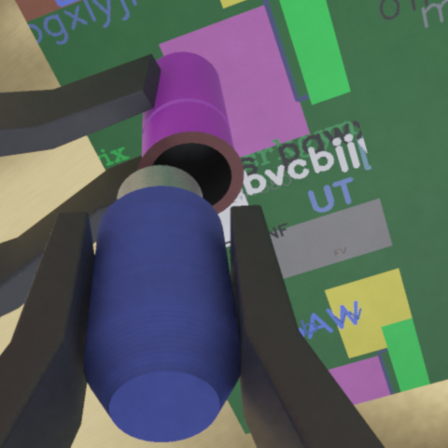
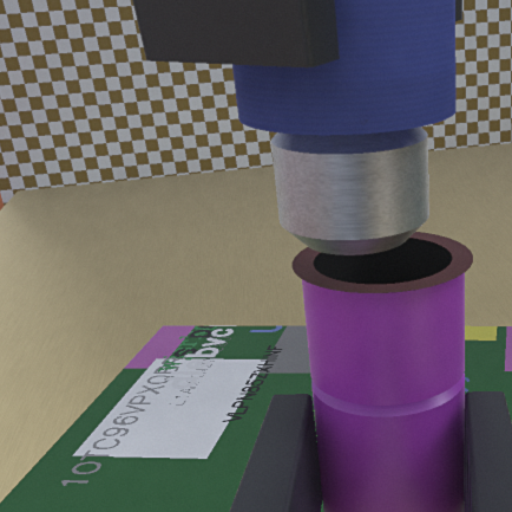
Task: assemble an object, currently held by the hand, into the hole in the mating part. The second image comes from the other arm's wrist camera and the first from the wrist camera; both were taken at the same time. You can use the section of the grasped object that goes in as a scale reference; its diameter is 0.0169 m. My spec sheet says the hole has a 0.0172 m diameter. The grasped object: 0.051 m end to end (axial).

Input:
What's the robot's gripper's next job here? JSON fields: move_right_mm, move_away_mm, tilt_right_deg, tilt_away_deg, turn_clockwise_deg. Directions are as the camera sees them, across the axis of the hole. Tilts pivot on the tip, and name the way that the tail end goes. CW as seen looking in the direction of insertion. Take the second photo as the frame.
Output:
{"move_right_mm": 3.0, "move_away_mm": 5.7, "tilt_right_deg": 0, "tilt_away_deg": 0, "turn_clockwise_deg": 0}
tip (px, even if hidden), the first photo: [159, 194]
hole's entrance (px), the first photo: [190, 178]
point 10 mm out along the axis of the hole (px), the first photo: [193, 206]
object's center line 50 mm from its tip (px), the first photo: [164, 403]
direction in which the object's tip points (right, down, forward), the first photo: [-0.06, -0.54, 0.84]
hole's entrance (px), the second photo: [382, 259]
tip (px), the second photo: [356, 237]
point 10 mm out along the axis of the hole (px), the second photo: [379, 178]
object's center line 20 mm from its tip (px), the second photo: [344, 53]
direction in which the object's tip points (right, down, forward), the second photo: [0.02, 0.89, 0.45]
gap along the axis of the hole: 4.8 mm
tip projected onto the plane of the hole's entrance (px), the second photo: [358, 276]
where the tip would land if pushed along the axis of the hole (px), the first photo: [159, 180]
